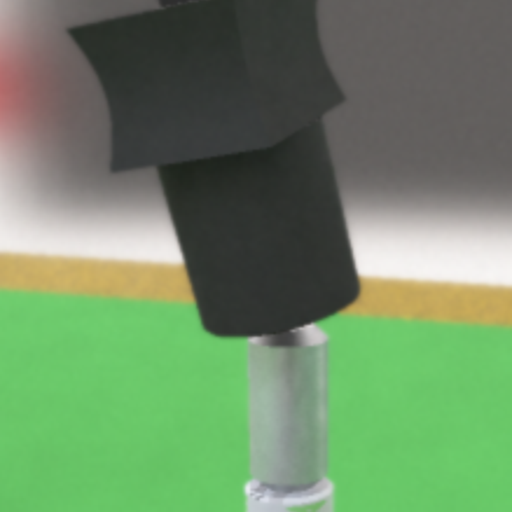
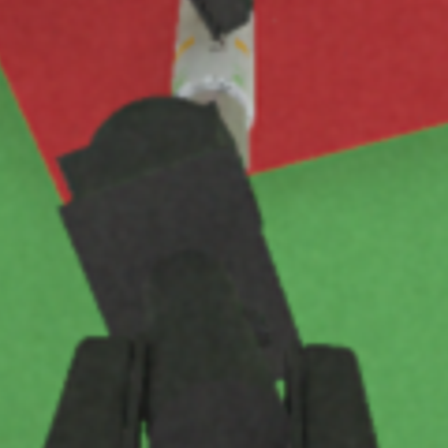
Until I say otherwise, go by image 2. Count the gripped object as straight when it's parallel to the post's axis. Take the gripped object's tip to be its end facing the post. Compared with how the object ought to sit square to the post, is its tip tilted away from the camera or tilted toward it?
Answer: Away from the camera
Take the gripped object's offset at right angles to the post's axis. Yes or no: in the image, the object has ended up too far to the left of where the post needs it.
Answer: Yes
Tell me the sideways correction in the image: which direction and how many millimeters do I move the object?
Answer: Right, 6.2 mm
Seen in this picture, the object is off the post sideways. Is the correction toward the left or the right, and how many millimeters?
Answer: Toward the right, 6.2 mm
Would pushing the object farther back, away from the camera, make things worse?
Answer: No
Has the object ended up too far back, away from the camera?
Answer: No
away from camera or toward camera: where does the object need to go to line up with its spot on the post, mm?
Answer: away from camera, 7.5 mm
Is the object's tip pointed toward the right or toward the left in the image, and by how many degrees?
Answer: Toward the left, 7°
